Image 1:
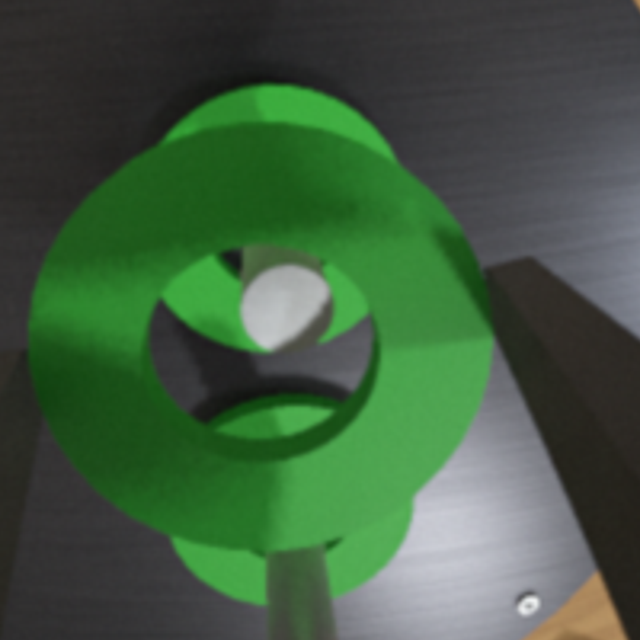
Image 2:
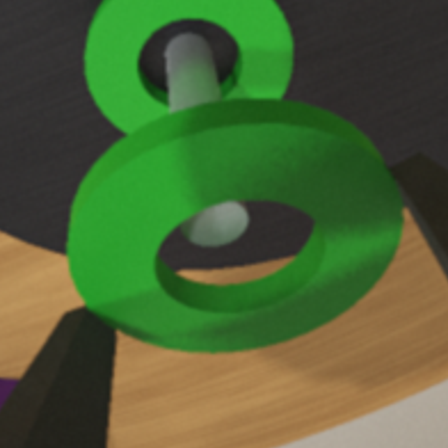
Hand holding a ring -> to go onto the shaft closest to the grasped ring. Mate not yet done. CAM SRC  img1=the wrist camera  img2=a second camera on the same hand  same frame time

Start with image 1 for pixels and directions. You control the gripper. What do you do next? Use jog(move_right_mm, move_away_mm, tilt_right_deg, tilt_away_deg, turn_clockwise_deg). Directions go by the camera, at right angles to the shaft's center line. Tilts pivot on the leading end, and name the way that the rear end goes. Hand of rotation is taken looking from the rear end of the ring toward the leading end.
jog(2.8, -1.2, 0, 0, 0)
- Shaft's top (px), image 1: [288, 310]
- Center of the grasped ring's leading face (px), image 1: [260, 339]
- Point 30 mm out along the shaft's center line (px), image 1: [312, 462]
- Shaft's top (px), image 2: [214, 223]
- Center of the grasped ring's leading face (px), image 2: [234, 232]
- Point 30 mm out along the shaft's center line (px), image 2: [249, 438]
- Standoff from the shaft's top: 4.0 mm
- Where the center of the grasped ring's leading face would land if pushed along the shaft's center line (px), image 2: [230, 210]
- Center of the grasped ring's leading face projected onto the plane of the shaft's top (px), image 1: [259, 325]
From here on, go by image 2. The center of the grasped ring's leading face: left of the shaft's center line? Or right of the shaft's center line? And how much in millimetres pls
Right, 2.3 mm
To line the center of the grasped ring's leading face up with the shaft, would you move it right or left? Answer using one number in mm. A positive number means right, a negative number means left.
-2.3
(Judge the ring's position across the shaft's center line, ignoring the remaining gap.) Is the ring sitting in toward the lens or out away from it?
in
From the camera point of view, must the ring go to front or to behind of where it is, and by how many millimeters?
To behind, 1.9 mm
